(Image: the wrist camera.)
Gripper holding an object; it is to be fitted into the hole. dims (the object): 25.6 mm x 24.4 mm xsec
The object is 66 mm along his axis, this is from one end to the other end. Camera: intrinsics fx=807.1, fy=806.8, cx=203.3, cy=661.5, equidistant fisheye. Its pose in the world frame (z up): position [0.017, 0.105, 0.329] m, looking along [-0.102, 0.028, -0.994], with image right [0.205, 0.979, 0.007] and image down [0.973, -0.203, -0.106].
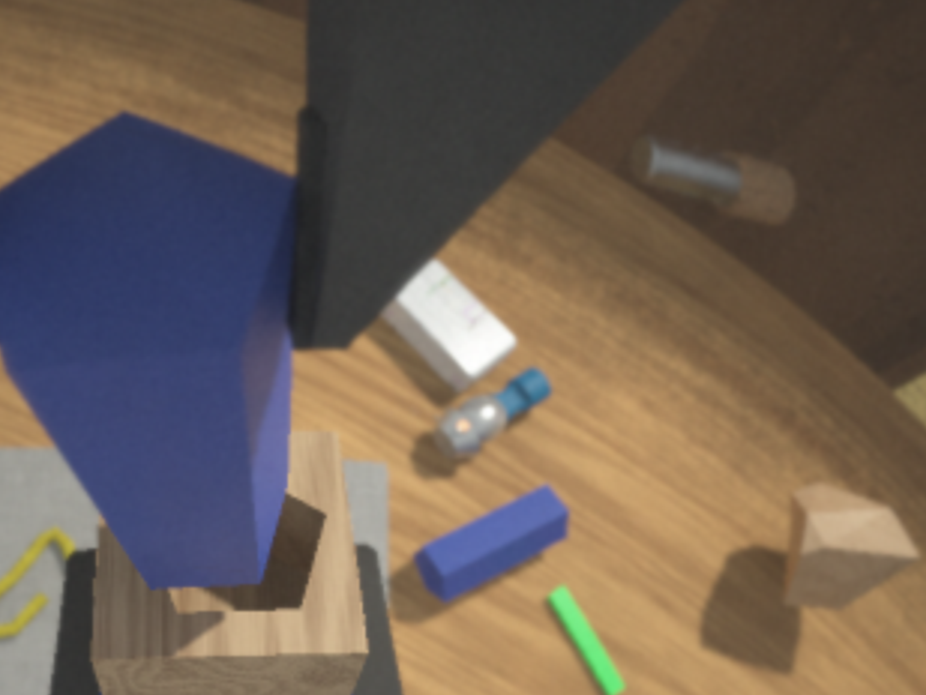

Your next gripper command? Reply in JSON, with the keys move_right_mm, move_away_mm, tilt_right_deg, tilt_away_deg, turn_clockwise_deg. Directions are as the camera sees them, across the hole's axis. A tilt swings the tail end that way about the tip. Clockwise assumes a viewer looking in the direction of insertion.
{"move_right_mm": 5.1, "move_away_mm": 1.8, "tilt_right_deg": 4, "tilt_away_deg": 17, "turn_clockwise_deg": 0}
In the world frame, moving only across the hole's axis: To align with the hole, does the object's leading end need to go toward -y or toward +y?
+y
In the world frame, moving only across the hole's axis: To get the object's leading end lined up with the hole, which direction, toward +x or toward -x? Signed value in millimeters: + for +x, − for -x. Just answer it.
-0.5
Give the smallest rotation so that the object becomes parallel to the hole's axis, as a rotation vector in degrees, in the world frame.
[-8, -16, -2]
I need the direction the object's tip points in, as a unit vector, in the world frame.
[0.05, 0.08, -1.00]
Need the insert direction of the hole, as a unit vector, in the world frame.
[0.32, -0.06, -0.94]
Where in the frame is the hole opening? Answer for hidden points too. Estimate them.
[235, 540]
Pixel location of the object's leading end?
[202, 514]
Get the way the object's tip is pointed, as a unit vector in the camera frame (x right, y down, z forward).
[0.09, 0.14, 0.99]
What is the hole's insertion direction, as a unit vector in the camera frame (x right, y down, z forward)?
[0.01, 0.43, 0.90]
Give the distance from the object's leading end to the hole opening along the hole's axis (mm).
9.2
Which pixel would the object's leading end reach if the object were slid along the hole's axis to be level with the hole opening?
[203, 549]
